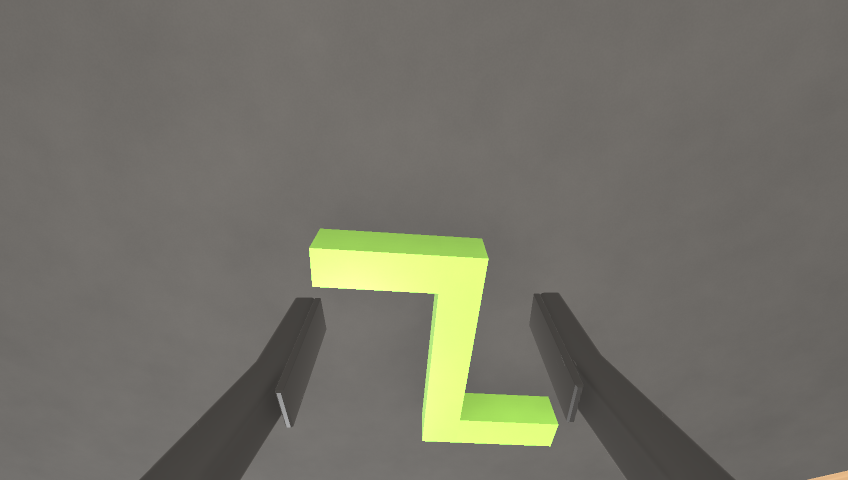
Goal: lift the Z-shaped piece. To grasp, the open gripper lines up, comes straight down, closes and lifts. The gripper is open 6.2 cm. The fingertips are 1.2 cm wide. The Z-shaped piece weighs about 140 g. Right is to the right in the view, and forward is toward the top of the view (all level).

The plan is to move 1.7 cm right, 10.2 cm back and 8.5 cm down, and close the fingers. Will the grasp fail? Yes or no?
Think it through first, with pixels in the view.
Open fingertips: (402, 354) and (500, 352)
Their height above the table: 1.3 cm
Way in: clear.
The fingers overlap it by 1.0 cm from their tips.
Width at the pads: 2.4 cm
Once gripped, the pads press on it about 5° from head-on.
Weight: about 140 g
Center of mass: (449, 350), 0.1 cm horizontally from the middle of where it's gripped
The pads can hold that.
Answer: No

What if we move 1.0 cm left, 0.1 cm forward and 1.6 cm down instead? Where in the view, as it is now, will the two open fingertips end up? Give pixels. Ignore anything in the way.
(304, 281) and (487, 277)

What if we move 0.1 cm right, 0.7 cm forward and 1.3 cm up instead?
(310, 325) and (549, 320)

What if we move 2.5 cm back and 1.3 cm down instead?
(341, 345) and (512, 342)

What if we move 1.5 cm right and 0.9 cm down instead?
(376, 294) and (568, 290)

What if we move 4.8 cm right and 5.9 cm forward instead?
(503, 107) and (778, 101)

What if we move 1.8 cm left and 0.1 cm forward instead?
(261, 311) and (469, 306)

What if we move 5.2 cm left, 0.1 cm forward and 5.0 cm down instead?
(228, 234) and (376, 231)
